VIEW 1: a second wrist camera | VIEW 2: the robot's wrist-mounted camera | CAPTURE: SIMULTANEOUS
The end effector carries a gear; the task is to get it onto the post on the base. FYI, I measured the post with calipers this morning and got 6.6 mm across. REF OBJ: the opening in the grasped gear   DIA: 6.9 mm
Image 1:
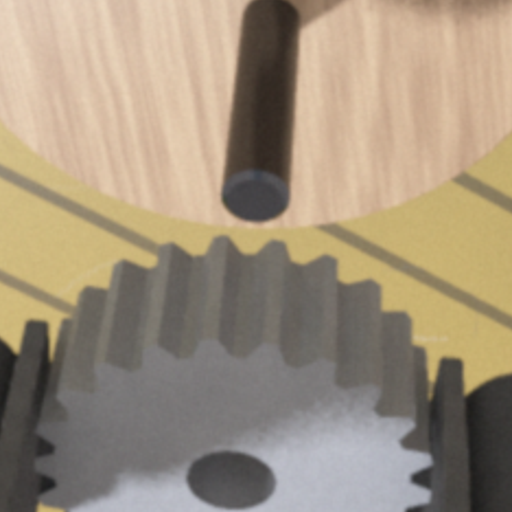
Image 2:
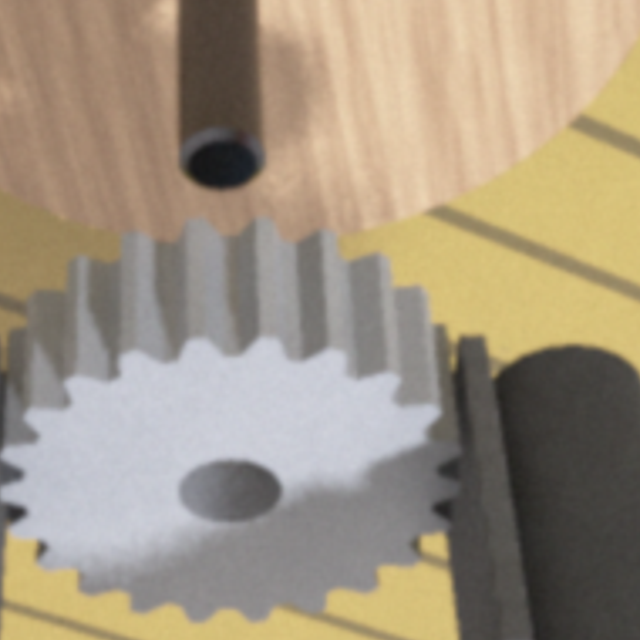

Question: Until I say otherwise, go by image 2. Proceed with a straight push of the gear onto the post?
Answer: Yes. It's lined up and straight, so guide it straight on.
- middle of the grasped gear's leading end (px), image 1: [240, 374]
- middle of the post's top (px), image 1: [254, 201]
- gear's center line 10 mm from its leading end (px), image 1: [231, 478]
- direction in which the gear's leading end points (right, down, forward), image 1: [0.05, -0.52, 0.85]
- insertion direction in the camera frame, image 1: [0.05, -0.52, 0.85]
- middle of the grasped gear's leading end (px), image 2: [226, 373]
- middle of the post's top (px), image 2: [222, 165]
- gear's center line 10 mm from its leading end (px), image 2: [230, 488]
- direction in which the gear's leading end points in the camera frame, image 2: [0.00, -0.77, 0.64]
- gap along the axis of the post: 20 mm
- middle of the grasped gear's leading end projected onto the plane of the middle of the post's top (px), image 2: [220, 165]
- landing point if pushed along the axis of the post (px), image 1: [256, 201]
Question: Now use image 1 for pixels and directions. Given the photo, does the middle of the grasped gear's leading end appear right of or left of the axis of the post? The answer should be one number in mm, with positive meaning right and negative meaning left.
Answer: 0
